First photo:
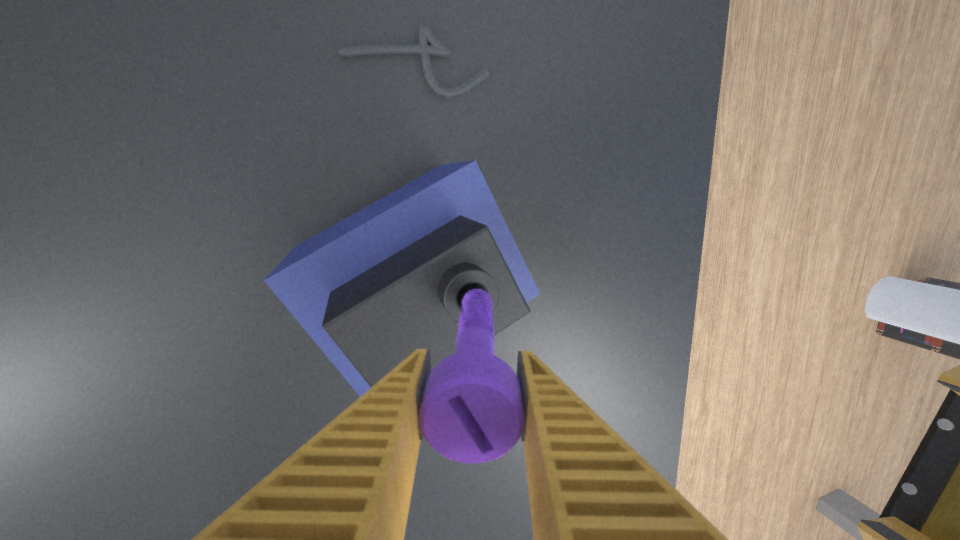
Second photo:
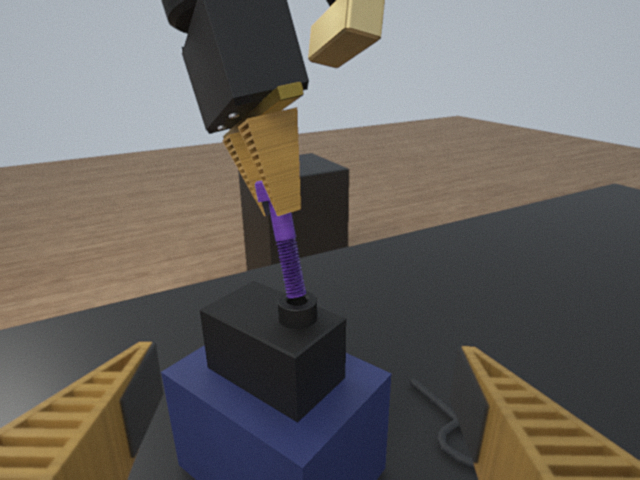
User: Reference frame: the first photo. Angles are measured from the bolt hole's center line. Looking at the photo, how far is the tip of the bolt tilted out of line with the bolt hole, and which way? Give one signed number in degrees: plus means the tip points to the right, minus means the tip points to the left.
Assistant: 19°
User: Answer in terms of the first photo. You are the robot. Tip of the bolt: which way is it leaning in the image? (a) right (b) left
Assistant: a
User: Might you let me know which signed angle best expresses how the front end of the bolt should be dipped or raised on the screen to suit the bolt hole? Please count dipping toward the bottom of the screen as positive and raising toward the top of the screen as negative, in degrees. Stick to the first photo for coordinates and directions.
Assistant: +2°
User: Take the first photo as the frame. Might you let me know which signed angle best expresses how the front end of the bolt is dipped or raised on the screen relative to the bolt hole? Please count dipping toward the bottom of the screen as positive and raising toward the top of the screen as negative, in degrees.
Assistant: -2°
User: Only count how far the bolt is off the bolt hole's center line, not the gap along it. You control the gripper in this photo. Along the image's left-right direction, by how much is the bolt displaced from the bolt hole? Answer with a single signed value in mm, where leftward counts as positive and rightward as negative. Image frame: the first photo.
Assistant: -0.8 mm
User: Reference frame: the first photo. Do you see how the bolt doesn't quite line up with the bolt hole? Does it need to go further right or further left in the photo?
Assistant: It needs to go further left.
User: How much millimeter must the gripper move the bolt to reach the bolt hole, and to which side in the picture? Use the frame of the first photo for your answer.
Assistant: 0.8 mm to the left
